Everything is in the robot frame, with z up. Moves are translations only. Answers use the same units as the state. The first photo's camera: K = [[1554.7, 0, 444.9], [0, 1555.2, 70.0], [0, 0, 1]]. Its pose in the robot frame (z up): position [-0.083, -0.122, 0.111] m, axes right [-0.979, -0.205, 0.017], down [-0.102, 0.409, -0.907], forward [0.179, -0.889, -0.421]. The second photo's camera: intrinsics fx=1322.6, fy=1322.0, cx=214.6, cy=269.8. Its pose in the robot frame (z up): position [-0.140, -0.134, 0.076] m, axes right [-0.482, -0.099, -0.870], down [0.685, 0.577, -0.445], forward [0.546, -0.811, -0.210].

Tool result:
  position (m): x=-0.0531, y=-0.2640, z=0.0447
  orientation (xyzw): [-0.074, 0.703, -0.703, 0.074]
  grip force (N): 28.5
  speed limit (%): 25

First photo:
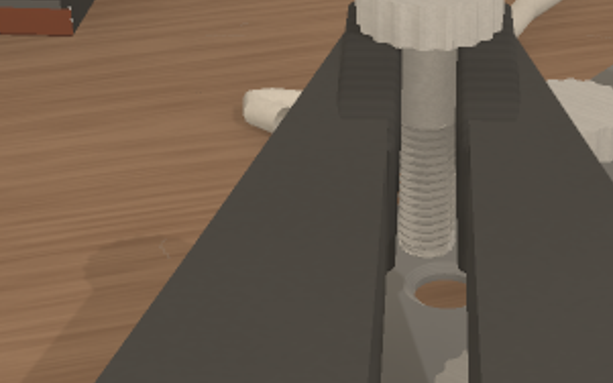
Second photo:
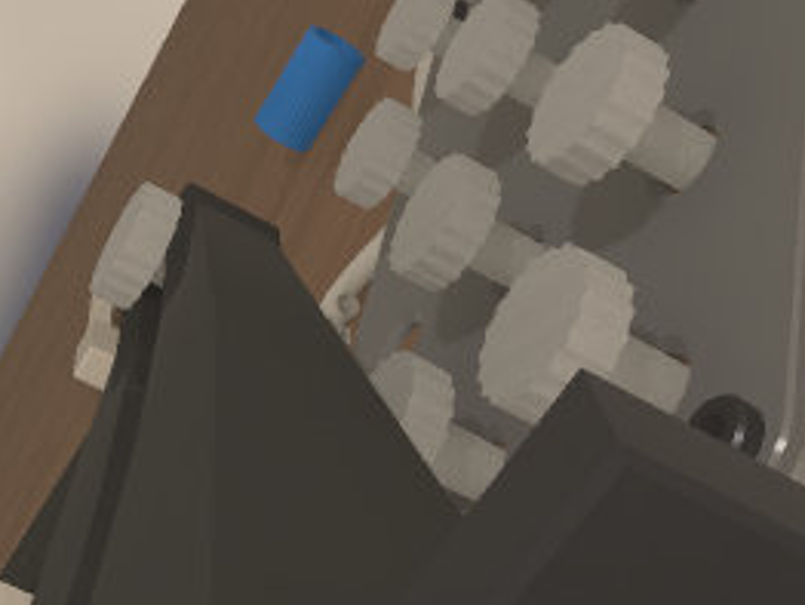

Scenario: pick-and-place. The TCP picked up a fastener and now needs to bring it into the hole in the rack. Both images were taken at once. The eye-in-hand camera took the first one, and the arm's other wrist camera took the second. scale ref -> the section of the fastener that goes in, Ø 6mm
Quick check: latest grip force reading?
28.5 N
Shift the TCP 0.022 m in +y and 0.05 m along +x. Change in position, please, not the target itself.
x=0.0500, y=0.0220, z=0.0000
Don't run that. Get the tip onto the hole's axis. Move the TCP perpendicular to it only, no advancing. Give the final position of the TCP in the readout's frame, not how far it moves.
x=-0.0543, y=-0.2691, z=0.0447
